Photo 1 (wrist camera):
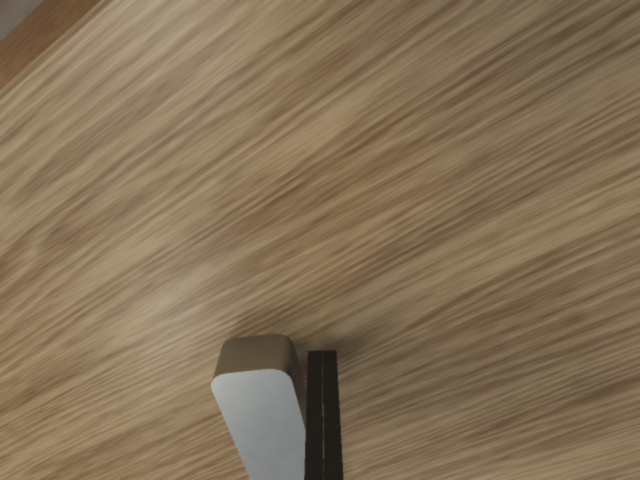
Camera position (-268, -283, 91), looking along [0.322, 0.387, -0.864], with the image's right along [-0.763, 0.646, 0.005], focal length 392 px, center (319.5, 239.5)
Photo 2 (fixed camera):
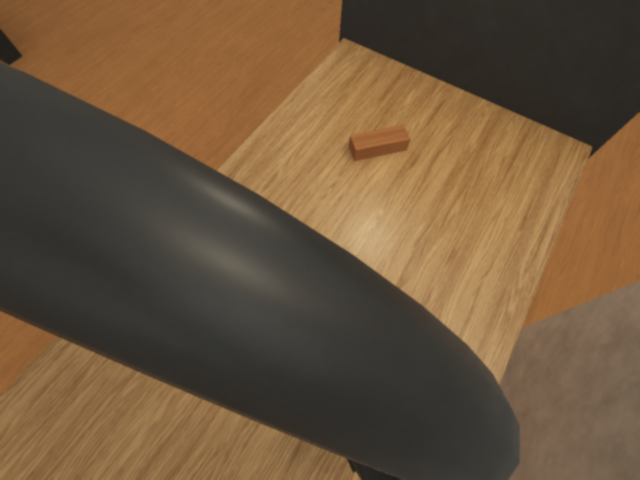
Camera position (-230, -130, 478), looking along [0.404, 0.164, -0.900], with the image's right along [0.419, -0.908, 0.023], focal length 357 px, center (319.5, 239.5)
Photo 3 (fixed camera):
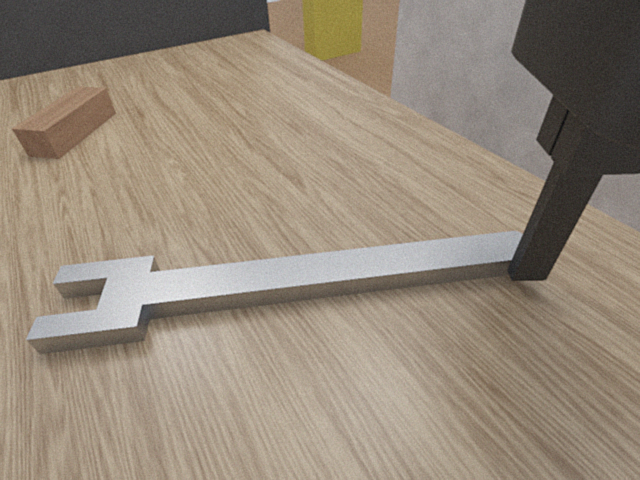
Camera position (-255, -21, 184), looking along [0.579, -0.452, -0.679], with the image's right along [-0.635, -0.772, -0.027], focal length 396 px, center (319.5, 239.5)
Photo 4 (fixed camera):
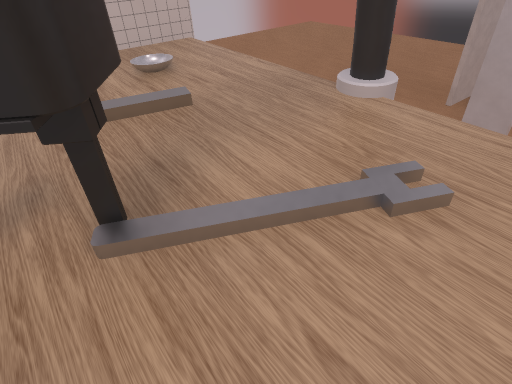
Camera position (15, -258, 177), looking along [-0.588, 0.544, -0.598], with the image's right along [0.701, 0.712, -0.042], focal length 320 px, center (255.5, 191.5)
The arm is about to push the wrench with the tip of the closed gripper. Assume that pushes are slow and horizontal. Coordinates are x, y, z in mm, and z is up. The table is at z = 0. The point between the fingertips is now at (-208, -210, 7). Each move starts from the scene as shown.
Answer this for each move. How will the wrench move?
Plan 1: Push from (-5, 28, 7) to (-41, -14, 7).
It slides along with almost no turn.
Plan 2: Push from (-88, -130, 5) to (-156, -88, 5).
It slides, and turns clockwise by about 20° (seen from above).
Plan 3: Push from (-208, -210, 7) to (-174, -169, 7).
It slides along with almost no turn.
